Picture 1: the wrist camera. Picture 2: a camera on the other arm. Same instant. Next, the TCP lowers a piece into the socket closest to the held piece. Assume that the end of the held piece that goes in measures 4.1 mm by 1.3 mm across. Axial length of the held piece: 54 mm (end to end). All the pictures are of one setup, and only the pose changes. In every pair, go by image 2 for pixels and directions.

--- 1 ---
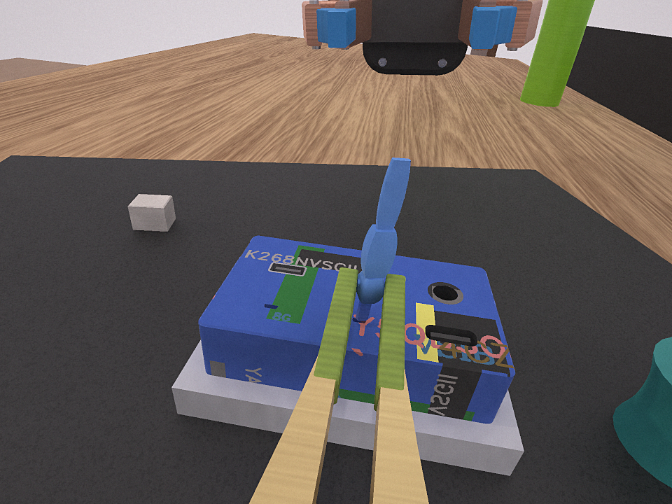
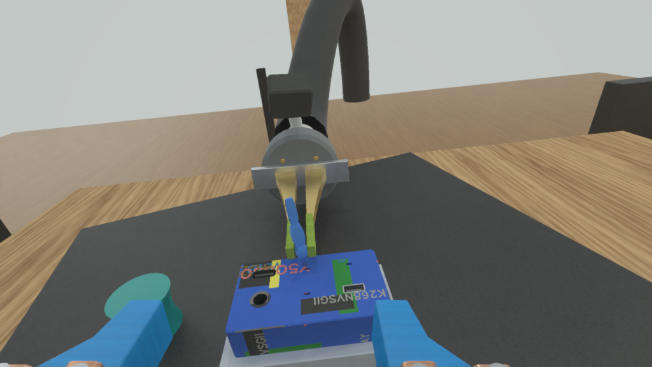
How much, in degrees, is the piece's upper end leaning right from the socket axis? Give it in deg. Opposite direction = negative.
-4
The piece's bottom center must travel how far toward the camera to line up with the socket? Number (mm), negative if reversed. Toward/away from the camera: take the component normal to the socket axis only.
1.4
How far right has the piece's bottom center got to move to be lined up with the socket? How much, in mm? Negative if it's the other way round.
0.7

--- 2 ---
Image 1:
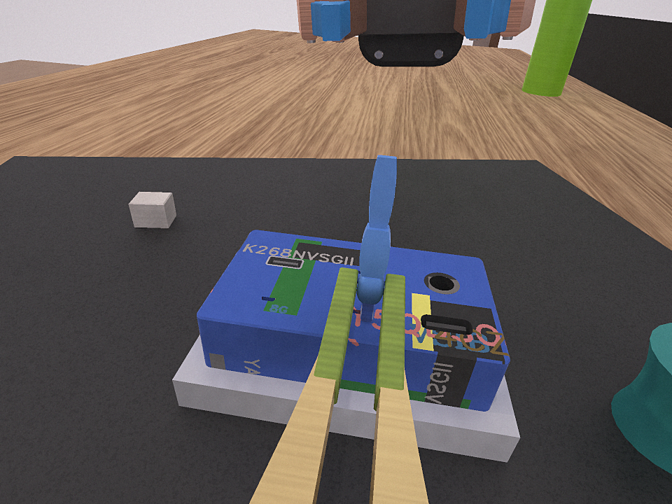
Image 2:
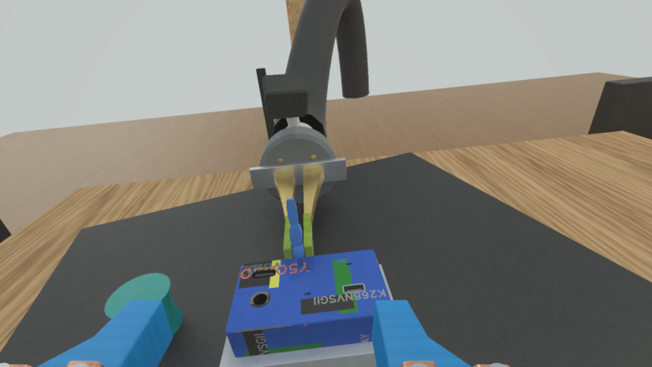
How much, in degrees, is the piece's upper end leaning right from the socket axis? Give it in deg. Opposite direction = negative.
0
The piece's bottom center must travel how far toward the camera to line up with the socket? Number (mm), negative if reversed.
4.2
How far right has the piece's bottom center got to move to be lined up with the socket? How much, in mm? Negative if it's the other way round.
3.5
